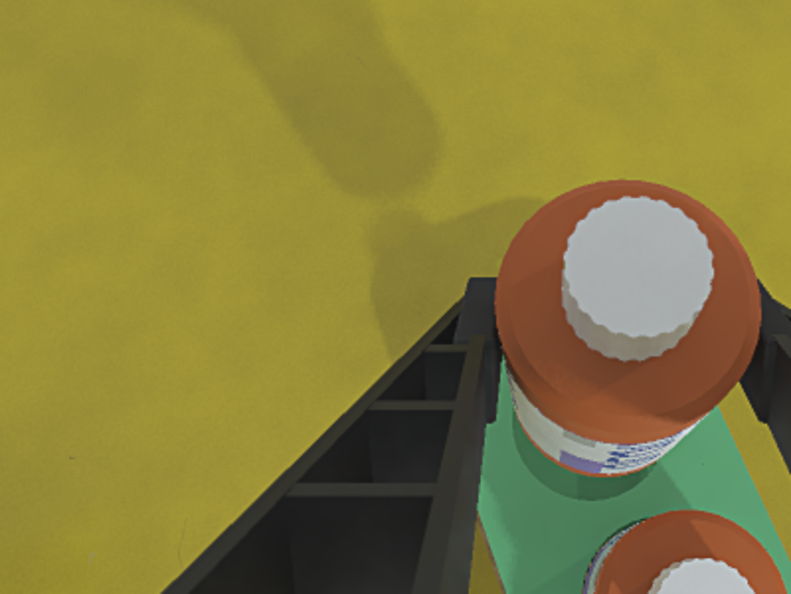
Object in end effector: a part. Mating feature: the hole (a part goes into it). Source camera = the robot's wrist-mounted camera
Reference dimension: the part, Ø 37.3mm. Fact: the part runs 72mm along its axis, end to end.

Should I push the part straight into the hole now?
Yes. It's lined up and straight, so slide it straight in.
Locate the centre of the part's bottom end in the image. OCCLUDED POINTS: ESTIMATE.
[601, 385]
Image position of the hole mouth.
[589, 420]
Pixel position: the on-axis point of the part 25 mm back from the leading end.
[610, 356]
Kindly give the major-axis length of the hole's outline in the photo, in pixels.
157
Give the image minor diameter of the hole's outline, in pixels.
153
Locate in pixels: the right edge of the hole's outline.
[666, 420]
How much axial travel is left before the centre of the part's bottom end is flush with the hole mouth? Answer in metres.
Can't tell exactly from nearly end-on: roughly 0.033 to 0.055 m. A look from the side would help.
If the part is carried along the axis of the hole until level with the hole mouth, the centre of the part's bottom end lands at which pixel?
[590, 419]
